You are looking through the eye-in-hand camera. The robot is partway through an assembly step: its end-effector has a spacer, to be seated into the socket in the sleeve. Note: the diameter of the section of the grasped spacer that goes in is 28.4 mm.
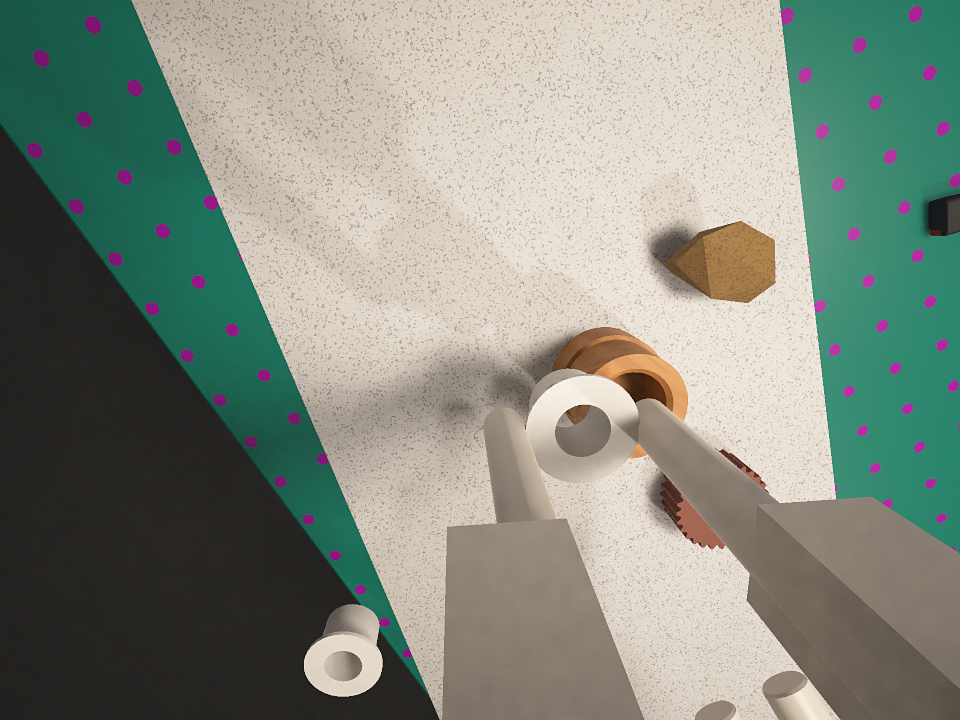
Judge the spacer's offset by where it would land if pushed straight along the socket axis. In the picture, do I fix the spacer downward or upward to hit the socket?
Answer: Fix it downward in the picture.
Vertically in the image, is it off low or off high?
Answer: High
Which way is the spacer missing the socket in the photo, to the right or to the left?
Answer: It's missing it to the left.
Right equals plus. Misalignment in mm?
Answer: -28.8 mm
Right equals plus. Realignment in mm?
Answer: 28.8 mm
